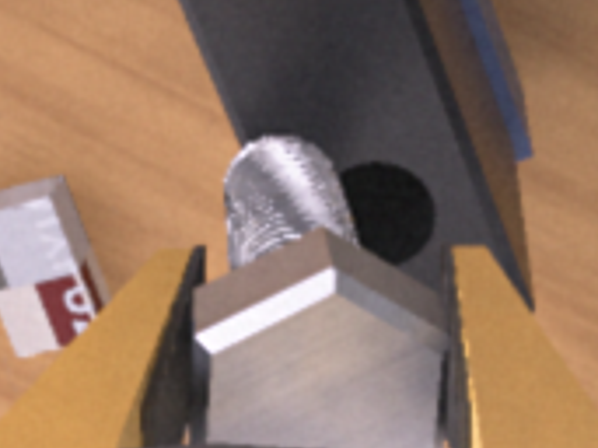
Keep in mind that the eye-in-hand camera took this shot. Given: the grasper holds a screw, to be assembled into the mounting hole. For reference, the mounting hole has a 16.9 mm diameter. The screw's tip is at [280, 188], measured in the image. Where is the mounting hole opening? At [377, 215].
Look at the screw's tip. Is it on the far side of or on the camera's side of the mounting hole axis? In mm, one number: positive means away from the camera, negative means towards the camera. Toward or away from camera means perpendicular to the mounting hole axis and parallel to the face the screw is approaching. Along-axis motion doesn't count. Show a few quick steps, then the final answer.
Tip at [280, 188], mounting hole at [377, 215]
Gap along the axis ≈ 7.4 mm
Pushed straight in, it lands at [285, 165]
Its miss has a component of 36.7 px towards the camera
Scale that way ≈ 6.39 px/mm
Offset = 36.7 / 6.39 = 5.7 mm
Final answer: -5.7
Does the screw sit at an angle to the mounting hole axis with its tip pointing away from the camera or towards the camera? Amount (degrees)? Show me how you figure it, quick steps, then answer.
If it were straight, the screw would be seen about 26° from end-on
It's seen about 19° from end-on
Its back end leans 26 - 19 = 7° towards the camera, so its tip points away from the camera
Final answer: 7 degrees away
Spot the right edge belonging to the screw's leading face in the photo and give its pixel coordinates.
[332, 193]
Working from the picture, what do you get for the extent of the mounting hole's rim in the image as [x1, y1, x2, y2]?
[318, 161, 436, 268]
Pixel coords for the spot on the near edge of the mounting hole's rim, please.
[385, 162]
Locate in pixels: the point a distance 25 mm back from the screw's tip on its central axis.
[293, 256]
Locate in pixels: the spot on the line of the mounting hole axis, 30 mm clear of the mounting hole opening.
[369, 323]
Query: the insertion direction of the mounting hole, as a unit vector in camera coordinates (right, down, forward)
[0.00, -0.31, 0.95]
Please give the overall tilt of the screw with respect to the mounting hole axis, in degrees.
11
